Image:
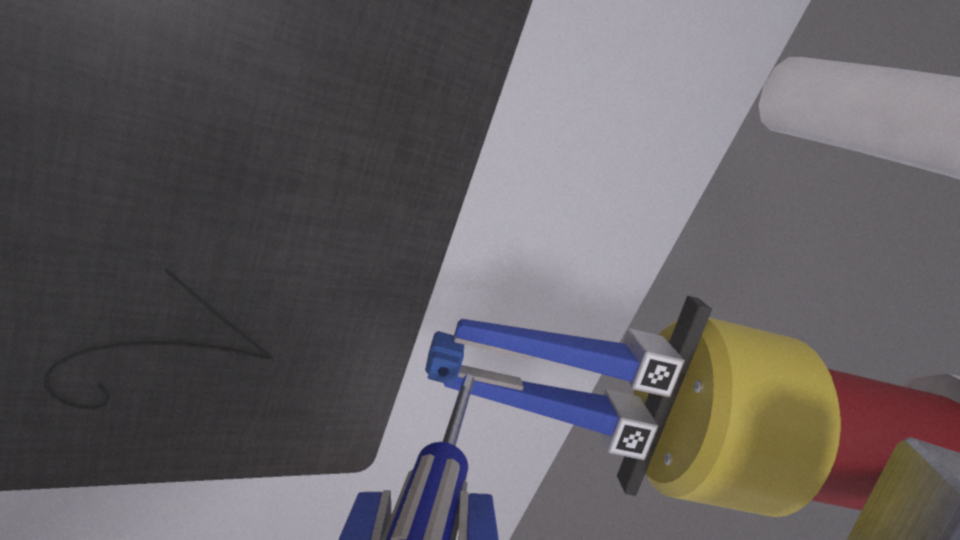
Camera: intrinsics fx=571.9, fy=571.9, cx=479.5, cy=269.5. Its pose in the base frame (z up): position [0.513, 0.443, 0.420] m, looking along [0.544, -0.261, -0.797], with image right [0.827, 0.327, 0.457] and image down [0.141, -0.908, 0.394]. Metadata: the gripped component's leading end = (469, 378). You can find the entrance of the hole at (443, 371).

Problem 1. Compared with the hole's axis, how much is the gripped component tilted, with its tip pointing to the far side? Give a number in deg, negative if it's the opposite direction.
1
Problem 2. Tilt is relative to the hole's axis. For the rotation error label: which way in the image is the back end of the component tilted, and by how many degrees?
Left, 7°
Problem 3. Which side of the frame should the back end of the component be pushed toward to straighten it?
Right
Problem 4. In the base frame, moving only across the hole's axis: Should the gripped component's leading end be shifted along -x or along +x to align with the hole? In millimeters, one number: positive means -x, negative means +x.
7.4
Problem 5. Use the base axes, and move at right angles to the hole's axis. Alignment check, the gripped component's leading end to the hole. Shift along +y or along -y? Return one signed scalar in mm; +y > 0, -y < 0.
-5.9
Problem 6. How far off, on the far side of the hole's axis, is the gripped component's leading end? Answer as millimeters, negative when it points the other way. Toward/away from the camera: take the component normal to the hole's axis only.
-3.7
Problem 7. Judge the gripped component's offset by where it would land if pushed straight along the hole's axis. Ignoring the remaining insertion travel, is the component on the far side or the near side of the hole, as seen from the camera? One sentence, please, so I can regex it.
It is on the near side.
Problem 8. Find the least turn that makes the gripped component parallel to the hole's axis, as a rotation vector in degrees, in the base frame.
[-1, 7, 0]
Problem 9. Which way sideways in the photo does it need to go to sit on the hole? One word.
left
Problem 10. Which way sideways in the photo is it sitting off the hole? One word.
right
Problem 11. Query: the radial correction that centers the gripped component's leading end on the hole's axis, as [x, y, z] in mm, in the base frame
[-7.4, -5.9, -4.1]
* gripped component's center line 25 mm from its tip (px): (458, 412)
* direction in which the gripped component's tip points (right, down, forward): [0.11, -0.25, 0.96]
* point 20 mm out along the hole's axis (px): (439, 397)
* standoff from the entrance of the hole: 11.2 mm
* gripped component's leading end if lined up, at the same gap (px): (441, 385)
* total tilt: 7°
